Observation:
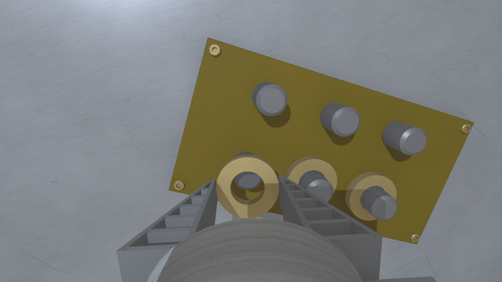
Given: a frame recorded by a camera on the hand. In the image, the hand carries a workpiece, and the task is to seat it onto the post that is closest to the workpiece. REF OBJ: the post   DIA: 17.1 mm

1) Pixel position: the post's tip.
[248, 177]

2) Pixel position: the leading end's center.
[247, 184]

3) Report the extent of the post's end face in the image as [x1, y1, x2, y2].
[237, 166, 260, 187]

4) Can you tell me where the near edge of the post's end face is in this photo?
[245, 166]

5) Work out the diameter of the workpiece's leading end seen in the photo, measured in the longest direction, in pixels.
60 px

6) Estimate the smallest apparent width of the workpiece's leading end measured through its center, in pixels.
58 px

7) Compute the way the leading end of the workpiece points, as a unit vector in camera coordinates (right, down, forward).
[0.00, -0.13, 0.99]

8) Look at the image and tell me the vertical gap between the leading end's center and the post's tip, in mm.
4.7 mm

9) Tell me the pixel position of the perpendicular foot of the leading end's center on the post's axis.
[249, 180]

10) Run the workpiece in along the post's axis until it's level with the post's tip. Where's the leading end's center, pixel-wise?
[246, 180]

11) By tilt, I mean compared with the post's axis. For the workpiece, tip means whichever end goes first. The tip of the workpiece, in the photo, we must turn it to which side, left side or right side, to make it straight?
left

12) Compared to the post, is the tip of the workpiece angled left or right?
Right.

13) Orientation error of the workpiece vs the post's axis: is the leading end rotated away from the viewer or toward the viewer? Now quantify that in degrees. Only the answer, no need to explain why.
away, 8°

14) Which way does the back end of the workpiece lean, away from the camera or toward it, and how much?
Toward the camera, 8 degrees.

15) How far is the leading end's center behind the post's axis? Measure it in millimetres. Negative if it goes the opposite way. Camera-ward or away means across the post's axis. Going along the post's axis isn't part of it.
2.0
